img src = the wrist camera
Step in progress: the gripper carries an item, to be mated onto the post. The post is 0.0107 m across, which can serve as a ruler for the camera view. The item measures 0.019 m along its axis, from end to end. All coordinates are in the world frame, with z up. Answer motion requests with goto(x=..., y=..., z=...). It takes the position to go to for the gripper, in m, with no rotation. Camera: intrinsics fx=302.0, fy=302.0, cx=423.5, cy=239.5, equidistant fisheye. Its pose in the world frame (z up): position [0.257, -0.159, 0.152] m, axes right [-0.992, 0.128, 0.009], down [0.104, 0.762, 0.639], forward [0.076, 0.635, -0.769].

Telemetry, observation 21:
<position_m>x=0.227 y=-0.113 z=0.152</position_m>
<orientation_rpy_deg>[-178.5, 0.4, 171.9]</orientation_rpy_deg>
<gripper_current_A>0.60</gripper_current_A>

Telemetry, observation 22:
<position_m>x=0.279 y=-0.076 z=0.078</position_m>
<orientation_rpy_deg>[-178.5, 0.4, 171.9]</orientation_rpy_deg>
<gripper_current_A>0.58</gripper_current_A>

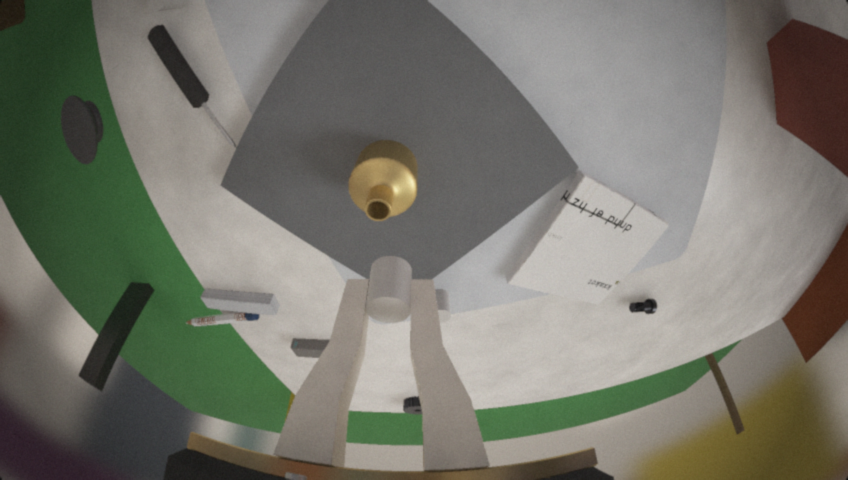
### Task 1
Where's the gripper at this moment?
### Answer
x=0.279 y=-0.076 z=0.078
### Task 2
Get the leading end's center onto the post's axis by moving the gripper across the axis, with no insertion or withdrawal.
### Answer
goto(x=0.282, y=-0.093, z=0.078)
